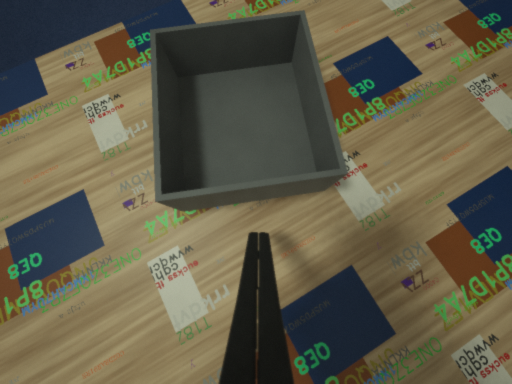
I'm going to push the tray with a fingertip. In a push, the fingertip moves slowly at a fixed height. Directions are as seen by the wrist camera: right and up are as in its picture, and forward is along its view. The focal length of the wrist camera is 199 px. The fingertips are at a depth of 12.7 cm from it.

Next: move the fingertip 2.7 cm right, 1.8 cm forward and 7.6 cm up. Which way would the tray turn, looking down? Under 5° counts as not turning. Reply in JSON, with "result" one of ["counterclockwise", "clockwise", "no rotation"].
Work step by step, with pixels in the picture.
The push goes from (258, 235) to (295, 124).
In the picture, it goes mostly up.
The center of mass is at (242, 119). Projected to the push's height, it's at (240, 104).
The push's line passes right of the center of mass.
Pushing up, right of the center of mass, turns it counterclockwise.
Answer: {"result": "counterclockwise"}
